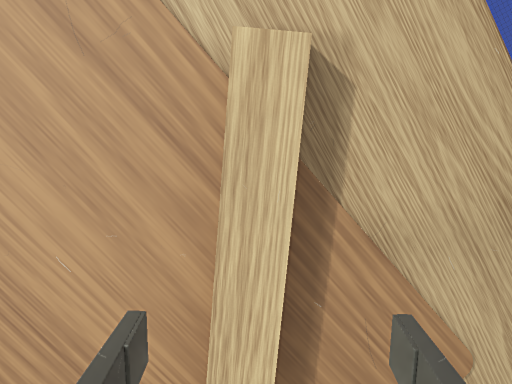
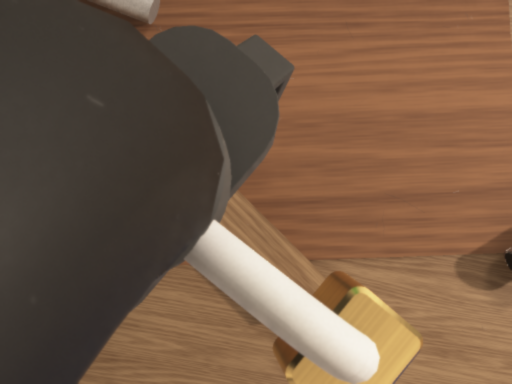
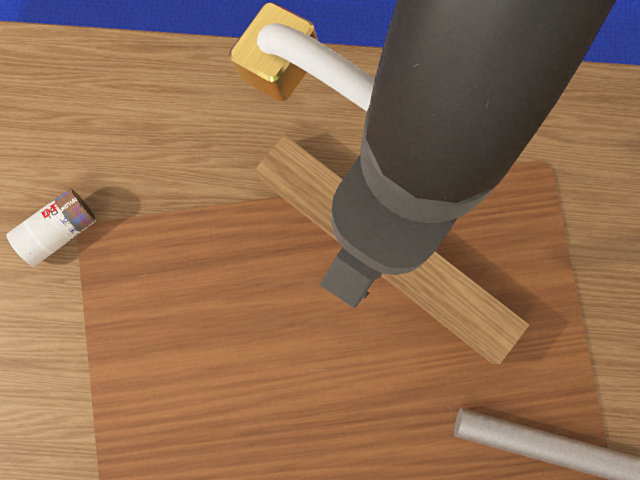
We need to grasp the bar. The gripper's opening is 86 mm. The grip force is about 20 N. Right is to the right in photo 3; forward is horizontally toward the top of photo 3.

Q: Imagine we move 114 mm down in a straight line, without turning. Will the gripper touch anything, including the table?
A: Yes
